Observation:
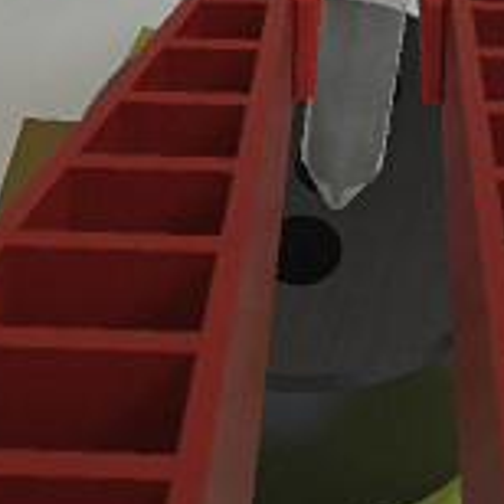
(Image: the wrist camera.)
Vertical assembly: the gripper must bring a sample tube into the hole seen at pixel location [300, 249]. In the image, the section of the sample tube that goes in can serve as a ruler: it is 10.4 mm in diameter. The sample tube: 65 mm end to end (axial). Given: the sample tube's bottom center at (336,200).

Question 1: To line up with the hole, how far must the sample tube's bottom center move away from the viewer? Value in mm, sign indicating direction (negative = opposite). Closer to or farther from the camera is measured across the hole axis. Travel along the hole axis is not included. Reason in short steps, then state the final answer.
Bottom at (336,200), hole at (300,249)
Gap along the axis ≈ 27.8 mm
Pushed straight in, it lands at (335,326)
Its miss has a component of 77.7 px toward the viewer
Scale that way ≈ 6.06 px/mm
Offset = 77.7 / 6.06 = 12.8 mm
Final answer: 12.8
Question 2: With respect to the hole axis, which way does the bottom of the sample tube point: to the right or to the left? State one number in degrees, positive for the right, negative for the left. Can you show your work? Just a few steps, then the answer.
Bottom at (336,200)
30 mm back along its center line: (357,42)
If it were straight, that would be at (337,40)
The difference has a component of 20.7 px to the right
At about 8.36 px/mm, that's 20.7 / 8.36 = 2.5 mm
Its tail end leans asin(2.5 / 30) = 5° that way, so its bottom points to the left
Final answer: -5
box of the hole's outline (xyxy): [259, 214, 342, 285]
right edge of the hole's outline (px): (342,248)
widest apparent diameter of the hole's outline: 83 px
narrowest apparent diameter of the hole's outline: 71 px
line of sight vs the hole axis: 36°
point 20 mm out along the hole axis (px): (299,160)
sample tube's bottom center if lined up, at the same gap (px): (298,123)
